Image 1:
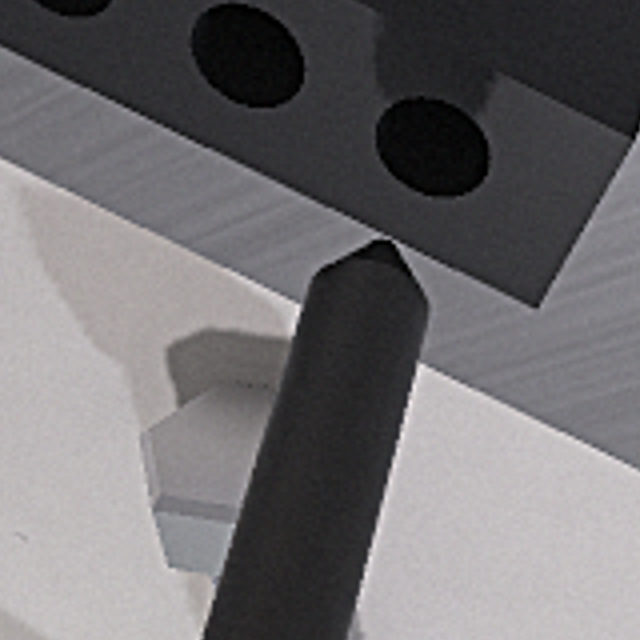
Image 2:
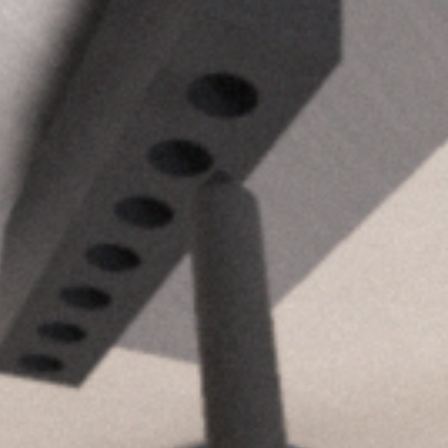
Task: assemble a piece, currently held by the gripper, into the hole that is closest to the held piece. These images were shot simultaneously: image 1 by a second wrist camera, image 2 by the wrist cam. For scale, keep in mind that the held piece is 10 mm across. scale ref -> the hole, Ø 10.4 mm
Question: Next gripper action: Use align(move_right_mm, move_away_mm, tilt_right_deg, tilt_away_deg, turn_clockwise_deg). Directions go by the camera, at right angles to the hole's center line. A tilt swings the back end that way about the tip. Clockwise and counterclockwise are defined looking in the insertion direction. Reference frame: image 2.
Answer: align(0.0, 0.0, -7, 6, 0)
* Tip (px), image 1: [384, 247]
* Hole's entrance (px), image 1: [432, 148]
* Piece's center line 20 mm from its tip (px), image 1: [330, 440]
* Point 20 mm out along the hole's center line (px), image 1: [357, 300]
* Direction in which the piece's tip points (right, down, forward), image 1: [0.21, -0.83, 0.51]
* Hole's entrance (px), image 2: [223, 96]
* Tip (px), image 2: [219, 173]
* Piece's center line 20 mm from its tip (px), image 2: [231, 293]
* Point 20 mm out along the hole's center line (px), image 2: [217, 215]
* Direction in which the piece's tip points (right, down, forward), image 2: [-0.13, -0.88, 0.46]
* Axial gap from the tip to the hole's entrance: 13 mm
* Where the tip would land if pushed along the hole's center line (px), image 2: [223, 95]
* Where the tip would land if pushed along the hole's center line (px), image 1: [433, 148]

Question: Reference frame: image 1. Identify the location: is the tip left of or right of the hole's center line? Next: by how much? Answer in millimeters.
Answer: 0 mm
